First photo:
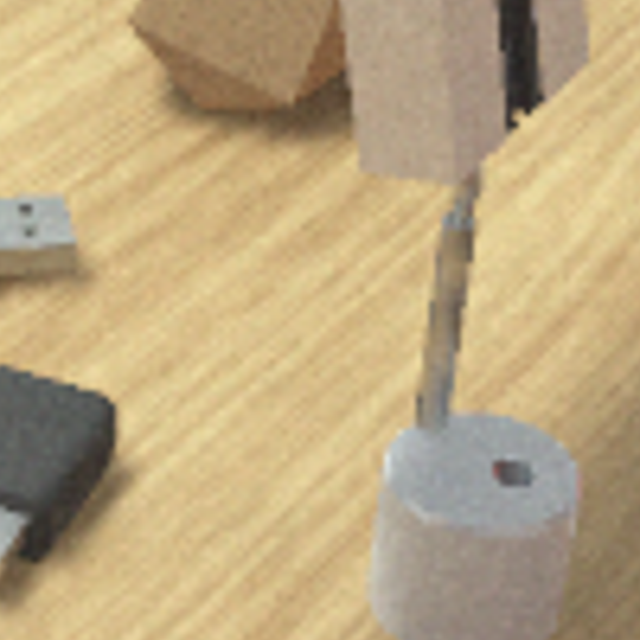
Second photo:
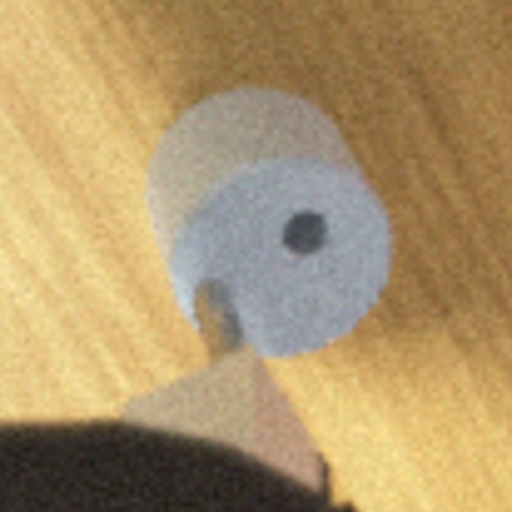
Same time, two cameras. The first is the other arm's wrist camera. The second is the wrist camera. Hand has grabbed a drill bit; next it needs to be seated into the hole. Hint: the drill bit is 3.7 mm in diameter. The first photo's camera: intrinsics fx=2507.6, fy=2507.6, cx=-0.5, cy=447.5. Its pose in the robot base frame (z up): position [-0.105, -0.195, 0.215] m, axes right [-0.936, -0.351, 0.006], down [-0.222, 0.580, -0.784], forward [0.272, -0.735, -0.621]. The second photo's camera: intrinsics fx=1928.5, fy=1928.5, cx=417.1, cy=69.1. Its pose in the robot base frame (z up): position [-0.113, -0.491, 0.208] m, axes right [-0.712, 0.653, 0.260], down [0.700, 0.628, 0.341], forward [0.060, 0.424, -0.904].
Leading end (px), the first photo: x=430, y=424
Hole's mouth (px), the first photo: x=514, y=473
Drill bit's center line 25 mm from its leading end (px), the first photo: x=458, y=229
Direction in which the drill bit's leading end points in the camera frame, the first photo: [-0.01, 0.80, 0.60]
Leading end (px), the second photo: x=210, y=296
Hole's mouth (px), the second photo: x=306, y=234
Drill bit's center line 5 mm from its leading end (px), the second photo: x=217, y=319
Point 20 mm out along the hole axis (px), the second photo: x=354, y=332
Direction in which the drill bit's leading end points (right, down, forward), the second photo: [-0.24, -0.33, 0.92]
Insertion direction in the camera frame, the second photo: [-0.26, -0.34, 0.90]
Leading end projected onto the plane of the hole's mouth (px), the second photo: x=207, y=289
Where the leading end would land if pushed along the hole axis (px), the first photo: x=429, y=435

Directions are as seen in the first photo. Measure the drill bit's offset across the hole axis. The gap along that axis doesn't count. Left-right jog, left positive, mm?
-9.6 mm

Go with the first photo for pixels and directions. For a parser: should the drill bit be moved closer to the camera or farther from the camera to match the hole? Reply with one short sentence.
It should be moved closer to the camera.

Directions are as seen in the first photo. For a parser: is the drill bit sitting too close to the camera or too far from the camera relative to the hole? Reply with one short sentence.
It is too far from the camera.
